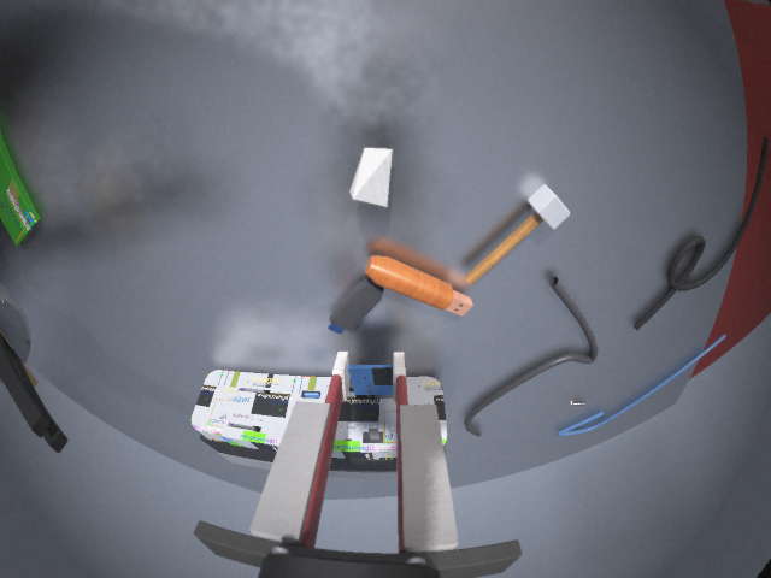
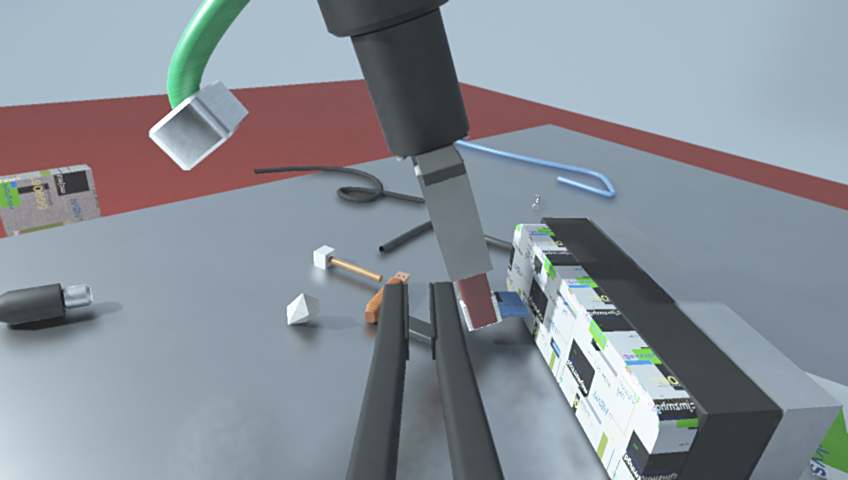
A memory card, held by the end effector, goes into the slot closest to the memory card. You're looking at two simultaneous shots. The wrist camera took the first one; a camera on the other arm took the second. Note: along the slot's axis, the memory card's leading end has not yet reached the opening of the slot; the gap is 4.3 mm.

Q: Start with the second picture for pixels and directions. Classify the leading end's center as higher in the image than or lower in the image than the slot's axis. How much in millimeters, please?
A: 0.2 mm higher

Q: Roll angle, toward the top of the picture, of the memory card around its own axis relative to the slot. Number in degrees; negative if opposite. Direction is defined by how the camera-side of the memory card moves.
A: 0
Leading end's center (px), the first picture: (374, 393)
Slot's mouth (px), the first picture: (374, 396)
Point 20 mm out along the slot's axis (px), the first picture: (372, 380)
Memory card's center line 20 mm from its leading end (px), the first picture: (371, 377)
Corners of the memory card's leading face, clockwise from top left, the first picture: (355, 392), (393, 391), (393, 394), (354, 394)
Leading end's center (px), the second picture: (522, 303)
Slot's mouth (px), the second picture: (529, 303)
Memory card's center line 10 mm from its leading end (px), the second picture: (507, 303)
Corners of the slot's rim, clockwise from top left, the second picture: (523, 291), (536, 313), (536, 317), (522, 294)
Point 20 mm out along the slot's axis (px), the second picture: (498, 304)
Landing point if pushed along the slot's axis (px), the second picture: (529, 303)
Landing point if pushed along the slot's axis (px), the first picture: (374, 396)
